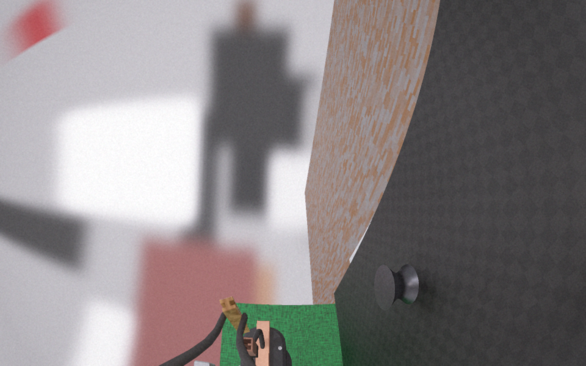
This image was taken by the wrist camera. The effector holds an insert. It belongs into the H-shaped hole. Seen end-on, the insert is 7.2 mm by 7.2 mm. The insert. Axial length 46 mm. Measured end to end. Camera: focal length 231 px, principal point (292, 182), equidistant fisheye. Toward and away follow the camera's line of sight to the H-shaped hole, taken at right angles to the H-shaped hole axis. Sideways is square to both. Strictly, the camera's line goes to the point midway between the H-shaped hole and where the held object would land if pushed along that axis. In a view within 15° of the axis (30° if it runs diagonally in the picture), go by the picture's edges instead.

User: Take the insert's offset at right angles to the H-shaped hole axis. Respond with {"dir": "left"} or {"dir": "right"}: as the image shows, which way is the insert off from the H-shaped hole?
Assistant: {"dir": "right"}
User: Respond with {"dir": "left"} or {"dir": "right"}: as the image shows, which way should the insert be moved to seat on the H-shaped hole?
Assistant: {"dir": "left"}
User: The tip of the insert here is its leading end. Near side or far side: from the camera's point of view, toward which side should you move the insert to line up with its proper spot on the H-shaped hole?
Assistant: Near side
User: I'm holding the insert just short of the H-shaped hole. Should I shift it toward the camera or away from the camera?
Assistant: I should shift it toward the camera.
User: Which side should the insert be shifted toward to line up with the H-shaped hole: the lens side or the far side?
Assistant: the lens side
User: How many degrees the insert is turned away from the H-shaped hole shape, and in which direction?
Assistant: 23° counterclockwise
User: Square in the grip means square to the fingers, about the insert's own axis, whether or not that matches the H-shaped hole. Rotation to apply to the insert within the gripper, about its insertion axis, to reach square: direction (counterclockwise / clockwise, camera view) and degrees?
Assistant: clockwise, 23°
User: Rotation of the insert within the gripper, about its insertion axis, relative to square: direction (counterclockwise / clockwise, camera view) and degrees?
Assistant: counterclockwise, 23°
